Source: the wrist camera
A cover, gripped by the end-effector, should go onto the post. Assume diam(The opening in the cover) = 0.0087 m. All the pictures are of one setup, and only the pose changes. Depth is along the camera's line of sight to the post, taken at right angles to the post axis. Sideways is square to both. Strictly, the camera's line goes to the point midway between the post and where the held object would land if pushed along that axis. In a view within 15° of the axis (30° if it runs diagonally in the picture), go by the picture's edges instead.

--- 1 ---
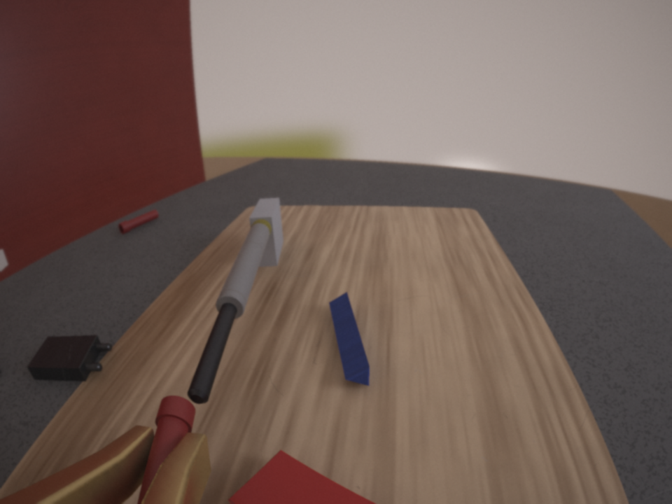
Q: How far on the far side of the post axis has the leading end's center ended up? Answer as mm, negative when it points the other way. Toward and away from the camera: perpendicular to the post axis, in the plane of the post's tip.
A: +5.7
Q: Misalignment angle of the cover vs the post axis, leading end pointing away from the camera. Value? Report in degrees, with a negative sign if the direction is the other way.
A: +2
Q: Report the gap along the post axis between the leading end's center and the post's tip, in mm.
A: 2.2 mm

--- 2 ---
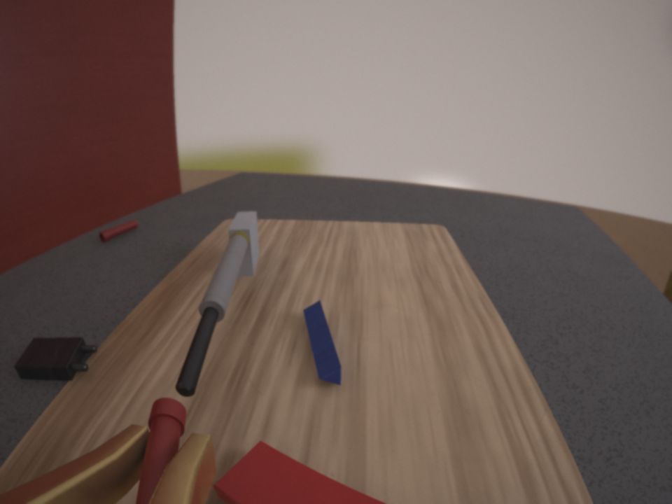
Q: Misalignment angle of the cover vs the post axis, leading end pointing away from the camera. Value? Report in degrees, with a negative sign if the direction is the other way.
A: +9
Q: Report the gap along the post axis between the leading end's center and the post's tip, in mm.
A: 9.9 mm
